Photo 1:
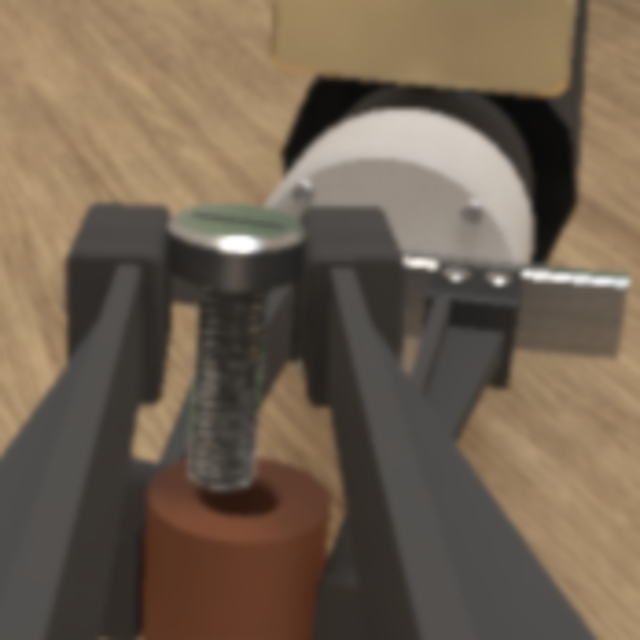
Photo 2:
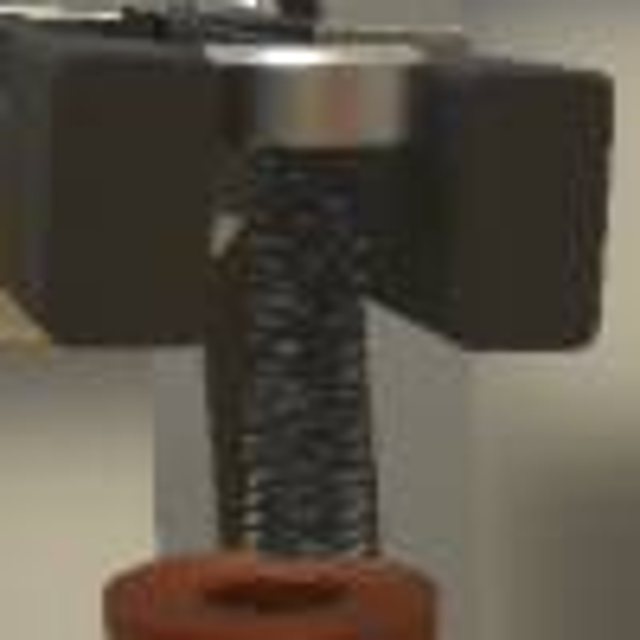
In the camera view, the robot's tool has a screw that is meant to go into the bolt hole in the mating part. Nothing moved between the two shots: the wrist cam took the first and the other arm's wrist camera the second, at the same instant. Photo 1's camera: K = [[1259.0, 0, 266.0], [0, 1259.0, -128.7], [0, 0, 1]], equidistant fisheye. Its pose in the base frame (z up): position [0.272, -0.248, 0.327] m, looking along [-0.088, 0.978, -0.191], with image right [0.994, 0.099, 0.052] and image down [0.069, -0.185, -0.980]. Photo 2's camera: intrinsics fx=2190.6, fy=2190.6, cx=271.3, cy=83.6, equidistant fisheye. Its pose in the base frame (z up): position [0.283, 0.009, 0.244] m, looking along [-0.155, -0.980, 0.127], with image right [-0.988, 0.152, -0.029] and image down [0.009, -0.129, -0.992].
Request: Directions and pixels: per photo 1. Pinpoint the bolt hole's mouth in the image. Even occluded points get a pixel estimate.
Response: (239, 495)

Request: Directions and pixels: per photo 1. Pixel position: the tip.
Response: (221, 475)

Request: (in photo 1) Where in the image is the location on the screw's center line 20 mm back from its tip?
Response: (231, 322)

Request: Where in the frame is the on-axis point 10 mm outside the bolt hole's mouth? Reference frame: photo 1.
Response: (245, 422)

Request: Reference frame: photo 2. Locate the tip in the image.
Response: (307, 549)

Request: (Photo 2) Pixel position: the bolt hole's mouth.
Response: (271, 590)

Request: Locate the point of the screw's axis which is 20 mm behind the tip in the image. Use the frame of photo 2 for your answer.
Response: (308, 240)

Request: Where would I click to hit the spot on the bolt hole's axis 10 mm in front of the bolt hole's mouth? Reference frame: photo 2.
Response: (271, 438)

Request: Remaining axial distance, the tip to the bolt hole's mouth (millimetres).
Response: 2.6 mm

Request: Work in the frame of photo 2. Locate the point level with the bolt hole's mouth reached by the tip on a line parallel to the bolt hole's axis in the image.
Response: (307, 588)

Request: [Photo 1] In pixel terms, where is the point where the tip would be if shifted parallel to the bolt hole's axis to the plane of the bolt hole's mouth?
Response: (219, 494)

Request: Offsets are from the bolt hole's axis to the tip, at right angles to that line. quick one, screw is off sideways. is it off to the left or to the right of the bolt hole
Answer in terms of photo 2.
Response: to the right

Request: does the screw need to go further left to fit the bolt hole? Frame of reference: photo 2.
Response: yes

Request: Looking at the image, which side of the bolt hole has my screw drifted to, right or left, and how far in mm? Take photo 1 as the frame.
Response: Left, 2.4 mm

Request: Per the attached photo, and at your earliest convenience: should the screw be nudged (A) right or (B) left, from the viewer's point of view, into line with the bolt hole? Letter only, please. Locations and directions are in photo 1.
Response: A
